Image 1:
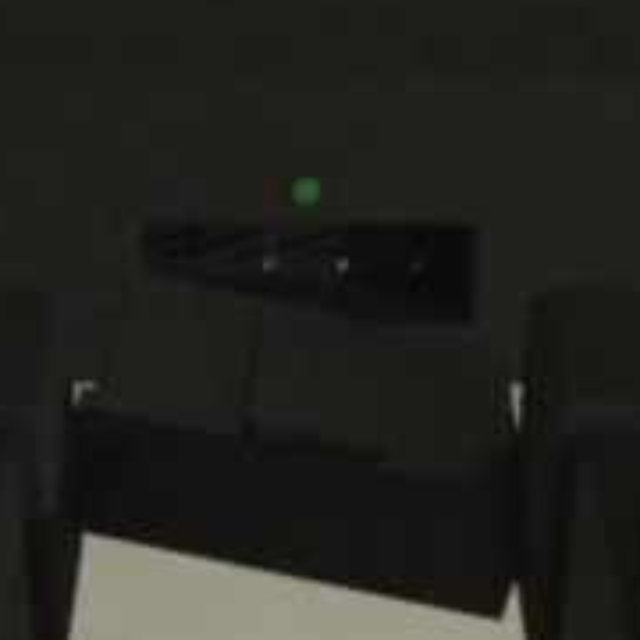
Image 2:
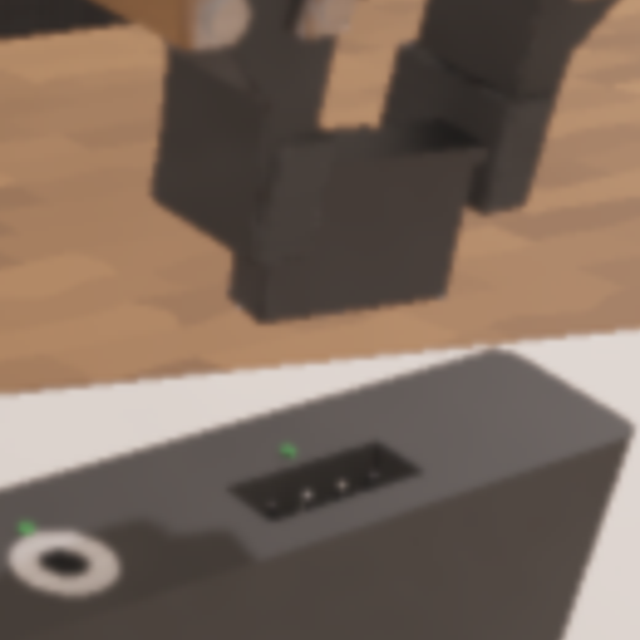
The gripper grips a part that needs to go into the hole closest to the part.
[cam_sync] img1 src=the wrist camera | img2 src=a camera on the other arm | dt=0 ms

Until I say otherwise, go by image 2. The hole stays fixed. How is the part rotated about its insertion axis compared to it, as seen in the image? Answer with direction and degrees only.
clockwise 12.7 degrees
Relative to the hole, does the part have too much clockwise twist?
Yes.
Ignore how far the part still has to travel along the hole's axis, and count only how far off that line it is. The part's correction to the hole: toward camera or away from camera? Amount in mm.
Toward camera, 3.3 mm.
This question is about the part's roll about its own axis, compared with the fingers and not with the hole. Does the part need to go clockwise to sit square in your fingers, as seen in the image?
No
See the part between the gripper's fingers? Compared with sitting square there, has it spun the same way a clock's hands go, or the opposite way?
It has spun the same way as a clock's hands, by 12.7°.
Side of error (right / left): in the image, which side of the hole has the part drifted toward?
Left
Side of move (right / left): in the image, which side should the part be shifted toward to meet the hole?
Right
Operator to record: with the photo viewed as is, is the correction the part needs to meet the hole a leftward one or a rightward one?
Rightward
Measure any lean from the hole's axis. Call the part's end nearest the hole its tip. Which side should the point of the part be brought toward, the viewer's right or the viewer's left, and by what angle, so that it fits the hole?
The viewer's left, 2.6°
